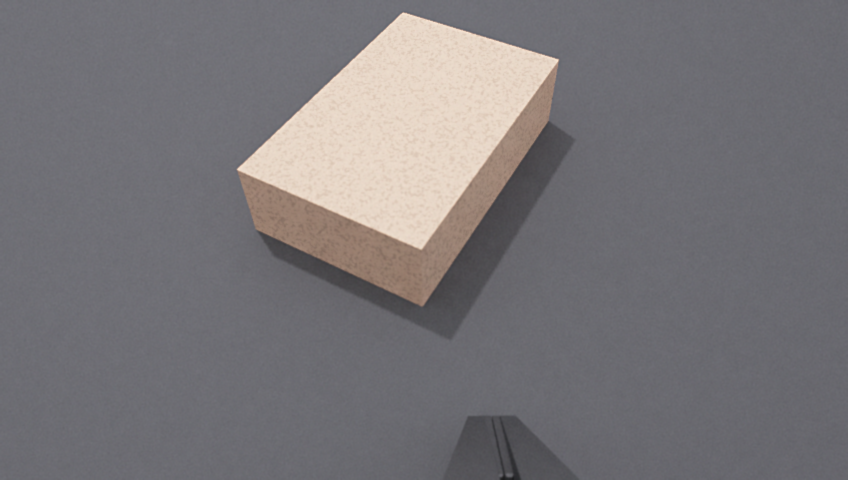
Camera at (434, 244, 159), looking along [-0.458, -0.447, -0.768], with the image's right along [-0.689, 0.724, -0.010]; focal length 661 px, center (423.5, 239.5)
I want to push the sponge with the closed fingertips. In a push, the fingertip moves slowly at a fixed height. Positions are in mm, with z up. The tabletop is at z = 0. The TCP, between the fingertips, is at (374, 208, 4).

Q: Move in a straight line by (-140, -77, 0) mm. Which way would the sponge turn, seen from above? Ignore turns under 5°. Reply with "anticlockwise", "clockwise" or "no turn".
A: no turn

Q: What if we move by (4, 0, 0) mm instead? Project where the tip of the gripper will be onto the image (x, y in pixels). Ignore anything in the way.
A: (481, 437)

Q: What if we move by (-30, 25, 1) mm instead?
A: (647, 406)

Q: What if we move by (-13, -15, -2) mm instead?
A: (480, 358)

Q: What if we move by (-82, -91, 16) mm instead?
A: (444, 72)
